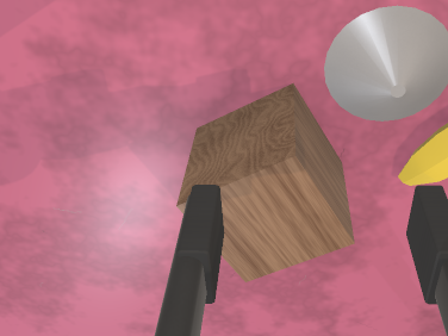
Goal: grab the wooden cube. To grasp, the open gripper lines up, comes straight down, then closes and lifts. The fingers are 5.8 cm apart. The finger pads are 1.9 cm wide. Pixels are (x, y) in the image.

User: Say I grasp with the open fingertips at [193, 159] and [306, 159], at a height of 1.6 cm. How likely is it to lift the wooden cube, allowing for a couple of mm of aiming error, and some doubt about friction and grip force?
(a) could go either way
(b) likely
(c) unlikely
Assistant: c
